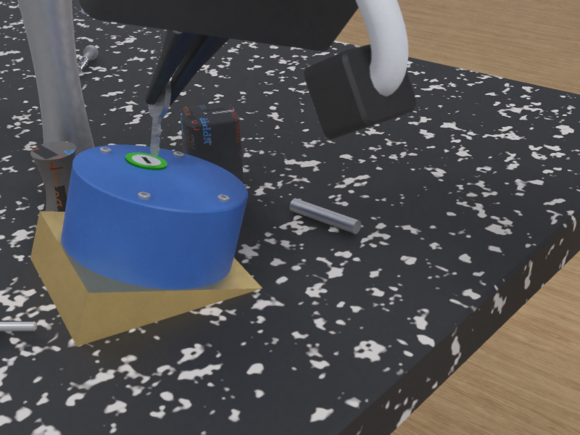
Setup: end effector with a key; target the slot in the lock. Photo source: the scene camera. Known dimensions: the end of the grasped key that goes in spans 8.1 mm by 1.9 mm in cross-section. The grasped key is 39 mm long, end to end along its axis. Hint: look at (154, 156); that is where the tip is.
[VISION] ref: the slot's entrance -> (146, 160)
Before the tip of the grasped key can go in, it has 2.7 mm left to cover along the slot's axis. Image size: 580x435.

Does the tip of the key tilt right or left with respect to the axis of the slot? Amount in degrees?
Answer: right, 6°
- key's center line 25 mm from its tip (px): (158, 104)
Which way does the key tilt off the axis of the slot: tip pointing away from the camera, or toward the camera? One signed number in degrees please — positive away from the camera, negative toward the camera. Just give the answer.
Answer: -19
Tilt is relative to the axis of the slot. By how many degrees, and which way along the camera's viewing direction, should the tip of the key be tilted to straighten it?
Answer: 19° away from the camera
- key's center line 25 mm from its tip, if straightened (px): (163, 107)
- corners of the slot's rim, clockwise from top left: (140, 156), (145, 157), (151, 163), (147, 163)
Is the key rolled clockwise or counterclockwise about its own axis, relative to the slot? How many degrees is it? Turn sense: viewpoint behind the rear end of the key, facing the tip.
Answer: Unclear from this view: somewhere between 5° clockwise and 23° counterclockwise. I'd look again from closer, or from another side.
